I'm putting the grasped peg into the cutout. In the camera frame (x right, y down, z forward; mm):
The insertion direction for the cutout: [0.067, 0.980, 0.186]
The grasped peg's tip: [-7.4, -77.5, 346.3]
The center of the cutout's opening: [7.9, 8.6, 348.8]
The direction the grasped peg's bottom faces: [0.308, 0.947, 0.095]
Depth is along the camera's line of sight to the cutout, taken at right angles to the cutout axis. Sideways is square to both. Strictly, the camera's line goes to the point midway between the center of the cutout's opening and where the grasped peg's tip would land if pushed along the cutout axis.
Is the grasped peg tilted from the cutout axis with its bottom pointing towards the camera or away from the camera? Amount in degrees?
towards, 5 degrees
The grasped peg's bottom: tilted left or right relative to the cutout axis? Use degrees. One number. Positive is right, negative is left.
14
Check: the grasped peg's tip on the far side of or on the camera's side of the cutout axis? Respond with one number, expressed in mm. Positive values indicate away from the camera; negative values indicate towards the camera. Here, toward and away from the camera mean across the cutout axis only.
14
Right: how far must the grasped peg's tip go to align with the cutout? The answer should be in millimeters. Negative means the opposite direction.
9
